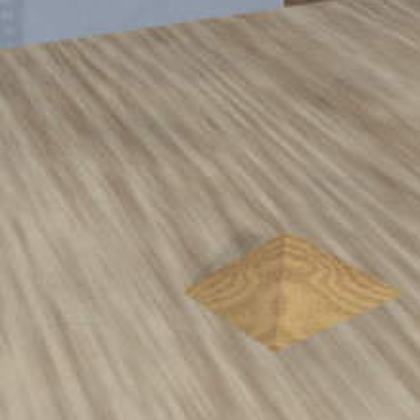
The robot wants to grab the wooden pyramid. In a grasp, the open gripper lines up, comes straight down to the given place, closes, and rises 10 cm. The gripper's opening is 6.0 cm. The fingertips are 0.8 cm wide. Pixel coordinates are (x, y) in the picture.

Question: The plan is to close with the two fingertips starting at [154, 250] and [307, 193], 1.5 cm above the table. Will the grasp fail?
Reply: Yes
